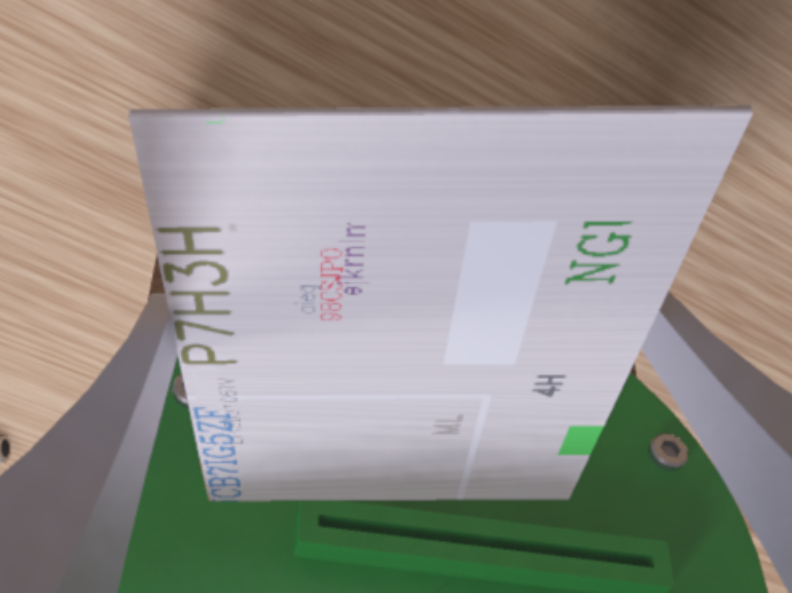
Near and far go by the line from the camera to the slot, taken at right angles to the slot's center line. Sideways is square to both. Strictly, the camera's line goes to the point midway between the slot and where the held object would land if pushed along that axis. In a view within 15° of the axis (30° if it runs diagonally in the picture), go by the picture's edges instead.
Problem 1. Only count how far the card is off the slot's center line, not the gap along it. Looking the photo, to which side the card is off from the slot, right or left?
Left
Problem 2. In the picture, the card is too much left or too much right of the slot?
Too much left
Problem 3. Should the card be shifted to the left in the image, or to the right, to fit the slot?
It should be shifted to the right.
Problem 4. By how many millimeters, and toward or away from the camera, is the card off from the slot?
8.9 mm toward the camera.
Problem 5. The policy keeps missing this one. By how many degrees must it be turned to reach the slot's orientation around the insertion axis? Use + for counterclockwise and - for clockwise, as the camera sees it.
-4°
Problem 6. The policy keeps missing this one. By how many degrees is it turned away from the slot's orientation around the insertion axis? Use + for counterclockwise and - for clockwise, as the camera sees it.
4°
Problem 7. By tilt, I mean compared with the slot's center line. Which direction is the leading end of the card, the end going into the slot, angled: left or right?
right
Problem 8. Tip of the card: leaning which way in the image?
Right
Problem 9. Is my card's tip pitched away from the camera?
Yes.
